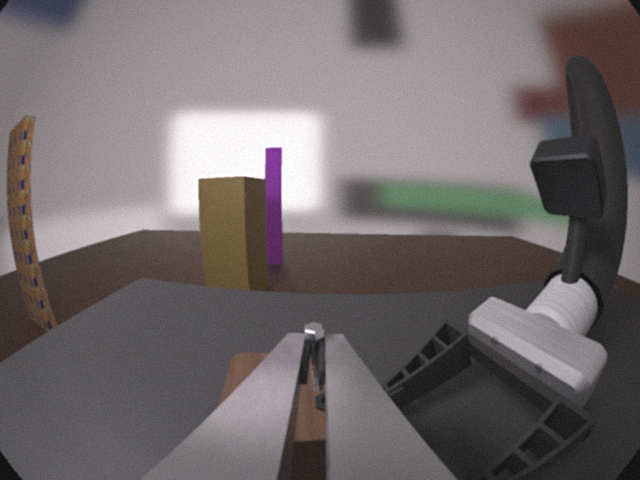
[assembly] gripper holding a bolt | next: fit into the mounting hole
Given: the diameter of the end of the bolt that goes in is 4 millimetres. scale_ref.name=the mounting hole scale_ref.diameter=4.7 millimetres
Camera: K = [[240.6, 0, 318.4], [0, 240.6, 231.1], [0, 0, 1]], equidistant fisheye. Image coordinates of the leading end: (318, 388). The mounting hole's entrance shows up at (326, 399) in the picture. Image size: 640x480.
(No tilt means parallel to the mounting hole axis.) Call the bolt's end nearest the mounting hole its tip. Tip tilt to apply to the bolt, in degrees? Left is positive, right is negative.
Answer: +4°
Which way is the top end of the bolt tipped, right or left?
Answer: It's tipped left.
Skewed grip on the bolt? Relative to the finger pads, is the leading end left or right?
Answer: Right
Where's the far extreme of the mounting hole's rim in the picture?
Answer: (326, 395)
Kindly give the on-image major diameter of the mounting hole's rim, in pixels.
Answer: 11
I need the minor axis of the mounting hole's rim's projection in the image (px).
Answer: 8
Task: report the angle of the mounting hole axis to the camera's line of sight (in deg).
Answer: 40
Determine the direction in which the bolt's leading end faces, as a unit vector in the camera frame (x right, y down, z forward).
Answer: [0.05, 0.98, 0.17]
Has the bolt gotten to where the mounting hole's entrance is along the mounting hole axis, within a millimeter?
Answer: No
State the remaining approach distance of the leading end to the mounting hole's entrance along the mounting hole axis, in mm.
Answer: 7.6 mm
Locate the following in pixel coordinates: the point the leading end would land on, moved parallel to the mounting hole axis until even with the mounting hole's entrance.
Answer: (318, 399)
